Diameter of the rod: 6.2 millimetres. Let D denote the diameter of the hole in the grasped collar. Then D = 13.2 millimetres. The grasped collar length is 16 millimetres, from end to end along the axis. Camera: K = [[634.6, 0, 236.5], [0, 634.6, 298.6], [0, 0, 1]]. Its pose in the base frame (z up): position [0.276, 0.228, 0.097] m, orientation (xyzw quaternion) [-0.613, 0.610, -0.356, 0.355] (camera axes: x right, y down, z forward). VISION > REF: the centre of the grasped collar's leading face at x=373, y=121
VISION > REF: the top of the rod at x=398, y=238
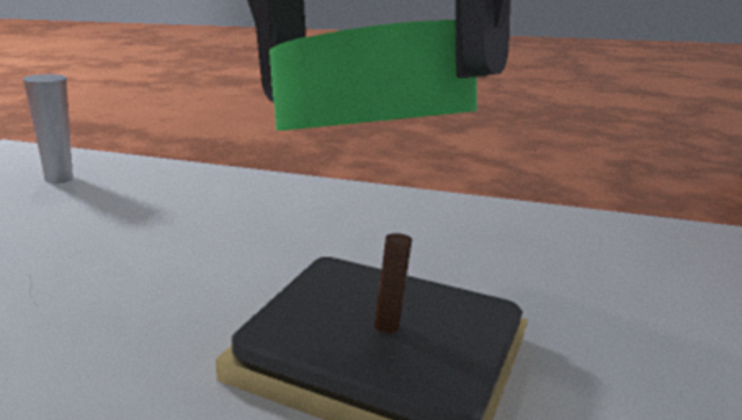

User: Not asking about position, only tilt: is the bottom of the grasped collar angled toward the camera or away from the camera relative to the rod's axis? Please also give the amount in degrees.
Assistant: Toward, 13°

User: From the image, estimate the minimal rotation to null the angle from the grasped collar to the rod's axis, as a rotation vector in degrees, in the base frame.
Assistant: [6, -15, 0]

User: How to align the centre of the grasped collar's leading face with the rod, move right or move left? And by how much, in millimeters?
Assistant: Right, 8.7 mm

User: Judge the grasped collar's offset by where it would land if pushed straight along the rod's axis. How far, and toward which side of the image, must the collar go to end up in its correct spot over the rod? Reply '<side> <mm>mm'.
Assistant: right 8.7mm

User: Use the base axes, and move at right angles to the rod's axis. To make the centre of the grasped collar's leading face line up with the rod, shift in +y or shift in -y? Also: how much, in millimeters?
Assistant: -y, 8.8 mm

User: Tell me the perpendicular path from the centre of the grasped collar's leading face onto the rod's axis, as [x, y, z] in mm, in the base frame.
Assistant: [-0.6, -8.8, 0.0]

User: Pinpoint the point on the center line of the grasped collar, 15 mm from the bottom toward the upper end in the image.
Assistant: x=369, y=46

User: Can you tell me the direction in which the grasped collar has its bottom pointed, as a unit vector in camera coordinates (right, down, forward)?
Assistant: [0.10, 0.96, 0.25]

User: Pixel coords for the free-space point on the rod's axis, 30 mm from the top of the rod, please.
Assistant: x=417, y=106

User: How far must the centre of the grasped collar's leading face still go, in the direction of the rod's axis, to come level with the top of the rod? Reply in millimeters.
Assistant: 26.6 mm

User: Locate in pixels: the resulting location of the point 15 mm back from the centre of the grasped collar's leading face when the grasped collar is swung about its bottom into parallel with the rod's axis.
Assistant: x=381, y=46

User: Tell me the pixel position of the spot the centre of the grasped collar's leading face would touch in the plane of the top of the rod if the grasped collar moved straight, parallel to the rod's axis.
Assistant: x=360, y=237
